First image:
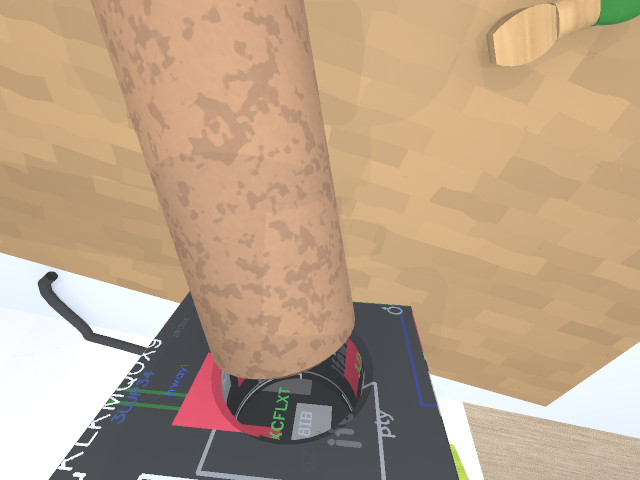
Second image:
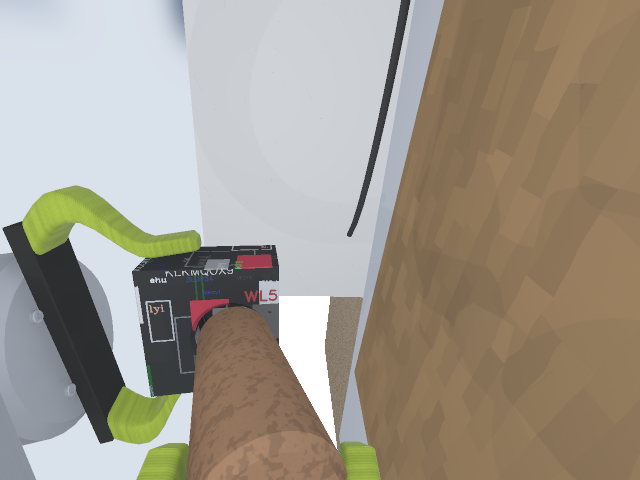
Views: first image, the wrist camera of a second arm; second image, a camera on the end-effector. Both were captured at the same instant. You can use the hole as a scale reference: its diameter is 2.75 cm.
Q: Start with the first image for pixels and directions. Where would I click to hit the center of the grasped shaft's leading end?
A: [286, 334]
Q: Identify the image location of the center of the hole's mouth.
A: [294, 361]
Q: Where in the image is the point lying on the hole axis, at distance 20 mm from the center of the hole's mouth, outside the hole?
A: [292, 275]
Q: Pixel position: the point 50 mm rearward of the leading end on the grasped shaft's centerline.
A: [214, 40]
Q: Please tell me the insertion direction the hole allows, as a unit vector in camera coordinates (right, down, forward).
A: [-0.03, 0.88, 0.47]
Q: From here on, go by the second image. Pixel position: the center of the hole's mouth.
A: [230, 336]
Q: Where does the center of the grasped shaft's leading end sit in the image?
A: [234, 339]
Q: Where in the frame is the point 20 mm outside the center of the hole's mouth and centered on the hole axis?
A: [225, 371]
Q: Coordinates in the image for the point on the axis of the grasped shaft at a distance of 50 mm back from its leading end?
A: [252, 419]
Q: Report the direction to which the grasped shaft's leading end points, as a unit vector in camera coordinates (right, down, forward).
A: [-0.35, -0.07, 0.94]
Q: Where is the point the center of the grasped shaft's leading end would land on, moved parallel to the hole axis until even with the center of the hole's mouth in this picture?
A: [235, 332]
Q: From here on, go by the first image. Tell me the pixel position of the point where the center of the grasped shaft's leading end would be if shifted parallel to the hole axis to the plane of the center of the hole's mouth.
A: [286, 351]
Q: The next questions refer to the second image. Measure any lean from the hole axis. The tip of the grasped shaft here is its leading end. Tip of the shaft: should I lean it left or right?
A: Right.
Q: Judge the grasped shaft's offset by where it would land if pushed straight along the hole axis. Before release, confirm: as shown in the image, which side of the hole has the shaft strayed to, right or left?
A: Right
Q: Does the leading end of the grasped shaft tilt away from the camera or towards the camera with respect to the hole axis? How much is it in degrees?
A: away, 14°
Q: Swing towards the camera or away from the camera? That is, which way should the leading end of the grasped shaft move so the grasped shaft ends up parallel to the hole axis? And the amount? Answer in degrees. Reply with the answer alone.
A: towards, 14°
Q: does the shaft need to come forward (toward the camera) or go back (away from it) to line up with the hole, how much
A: back, 2 mm
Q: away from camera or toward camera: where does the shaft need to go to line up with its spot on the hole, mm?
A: away from camera, 2 mm
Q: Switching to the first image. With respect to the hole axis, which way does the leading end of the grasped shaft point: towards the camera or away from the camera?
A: towards
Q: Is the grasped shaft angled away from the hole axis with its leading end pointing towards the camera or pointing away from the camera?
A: towards
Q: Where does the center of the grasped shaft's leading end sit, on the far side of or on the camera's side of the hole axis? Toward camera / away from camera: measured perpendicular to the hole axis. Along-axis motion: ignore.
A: far side
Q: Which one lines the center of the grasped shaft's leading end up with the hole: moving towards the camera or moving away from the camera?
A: towards
